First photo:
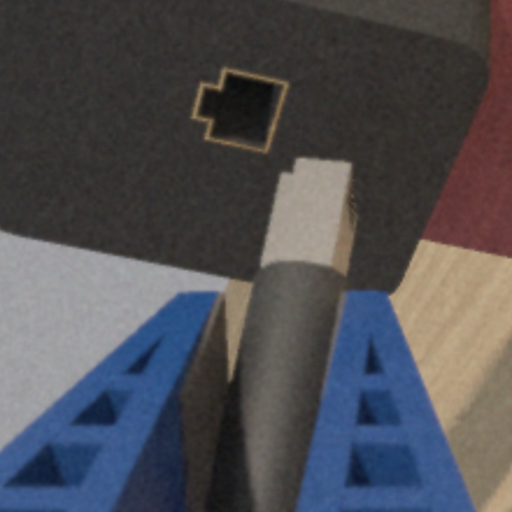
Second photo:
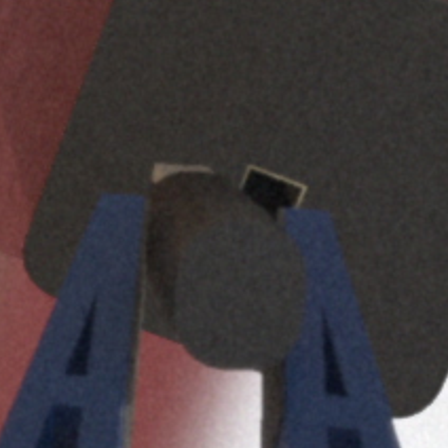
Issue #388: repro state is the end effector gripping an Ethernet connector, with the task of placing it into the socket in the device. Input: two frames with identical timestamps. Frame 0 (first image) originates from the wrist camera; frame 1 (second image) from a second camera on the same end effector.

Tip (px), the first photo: (327, 187)
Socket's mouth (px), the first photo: (245, 111)
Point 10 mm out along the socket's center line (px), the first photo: (236, 169)
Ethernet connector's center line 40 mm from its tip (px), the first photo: (267, 485)
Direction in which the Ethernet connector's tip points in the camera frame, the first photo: [0.12, -0.82, 0.56]
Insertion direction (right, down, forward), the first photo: [0.02, -0.75, 0.66]
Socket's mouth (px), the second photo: (258, 221)
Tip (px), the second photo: (177, 212)
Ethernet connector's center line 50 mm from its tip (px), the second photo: (239, 295)
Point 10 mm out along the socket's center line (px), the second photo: (263, 242)
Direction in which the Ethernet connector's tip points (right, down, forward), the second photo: [-0.09, -0.20, 0.97]
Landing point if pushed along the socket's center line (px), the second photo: (177, 192)
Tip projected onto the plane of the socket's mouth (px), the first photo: (333, 129)
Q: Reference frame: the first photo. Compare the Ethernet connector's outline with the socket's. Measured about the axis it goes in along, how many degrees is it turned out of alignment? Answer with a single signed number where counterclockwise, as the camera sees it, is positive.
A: +17 degrees
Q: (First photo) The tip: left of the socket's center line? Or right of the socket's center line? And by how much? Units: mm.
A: Right, 11 mm
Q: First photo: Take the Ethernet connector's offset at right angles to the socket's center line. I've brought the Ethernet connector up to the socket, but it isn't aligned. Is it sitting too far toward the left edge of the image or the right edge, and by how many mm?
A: The right edge, 11 mm
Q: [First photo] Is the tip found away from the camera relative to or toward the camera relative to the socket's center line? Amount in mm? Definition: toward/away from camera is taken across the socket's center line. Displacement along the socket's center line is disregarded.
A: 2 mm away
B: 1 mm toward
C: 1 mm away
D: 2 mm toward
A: C
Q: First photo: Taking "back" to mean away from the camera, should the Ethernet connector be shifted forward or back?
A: forward
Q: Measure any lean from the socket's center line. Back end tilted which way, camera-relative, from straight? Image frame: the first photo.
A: Away from the camera.
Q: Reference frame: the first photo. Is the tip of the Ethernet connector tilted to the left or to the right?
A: The tip is tilted to the right.
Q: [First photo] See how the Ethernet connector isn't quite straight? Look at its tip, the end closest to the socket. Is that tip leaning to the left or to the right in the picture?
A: Right
